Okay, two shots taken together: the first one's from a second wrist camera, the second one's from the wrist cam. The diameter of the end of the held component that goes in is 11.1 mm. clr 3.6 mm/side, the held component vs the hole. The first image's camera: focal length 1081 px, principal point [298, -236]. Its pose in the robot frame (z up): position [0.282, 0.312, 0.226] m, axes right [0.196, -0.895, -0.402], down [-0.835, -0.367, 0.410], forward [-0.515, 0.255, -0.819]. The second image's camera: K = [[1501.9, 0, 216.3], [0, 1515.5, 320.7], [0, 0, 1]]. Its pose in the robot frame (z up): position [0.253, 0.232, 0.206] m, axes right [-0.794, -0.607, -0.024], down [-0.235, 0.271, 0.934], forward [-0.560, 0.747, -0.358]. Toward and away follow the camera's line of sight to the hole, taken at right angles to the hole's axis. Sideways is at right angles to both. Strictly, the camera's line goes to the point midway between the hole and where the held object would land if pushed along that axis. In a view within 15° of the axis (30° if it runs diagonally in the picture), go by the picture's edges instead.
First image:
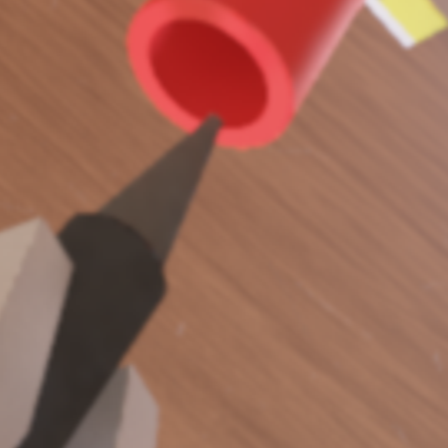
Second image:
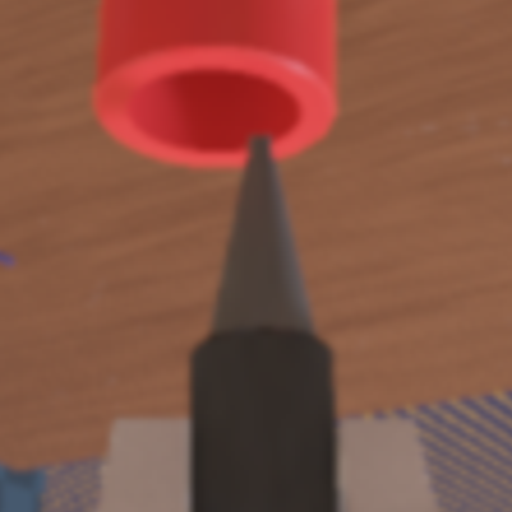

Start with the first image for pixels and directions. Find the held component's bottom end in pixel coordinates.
[216, 120]

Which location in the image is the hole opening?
[207, 74]

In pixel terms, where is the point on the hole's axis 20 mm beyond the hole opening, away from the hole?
[127, 183]

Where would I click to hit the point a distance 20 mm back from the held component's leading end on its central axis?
[129, 239]

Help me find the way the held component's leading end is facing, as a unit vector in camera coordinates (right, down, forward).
[0.45, -0.45, 0.77]

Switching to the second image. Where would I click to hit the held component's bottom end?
[260, 138]

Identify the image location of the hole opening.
[214, 113]

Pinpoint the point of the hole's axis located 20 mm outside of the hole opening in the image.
[209, 291]

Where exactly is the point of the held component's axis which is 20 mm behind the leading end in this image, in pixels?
[262, 326]

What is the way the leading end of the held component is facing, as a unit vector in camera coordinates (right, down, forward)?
[0.00, -0.96, 0.29]

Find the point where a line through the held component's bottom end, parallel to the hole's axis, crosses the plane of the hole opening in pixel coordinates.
[260, 108]

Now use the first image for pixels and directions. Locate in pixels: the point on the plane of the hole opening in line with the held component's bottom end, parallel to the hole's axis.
[228, 103]

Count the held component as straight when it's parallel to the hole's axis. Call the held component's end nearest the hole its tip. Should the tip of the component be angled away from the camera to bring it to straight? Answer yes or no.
yes

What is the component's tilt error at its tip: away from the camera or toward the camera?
The tip is off by 4.1° toward the camera.

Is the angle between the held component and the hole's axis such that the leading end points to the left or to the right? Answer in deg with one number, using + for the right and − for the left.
1.4
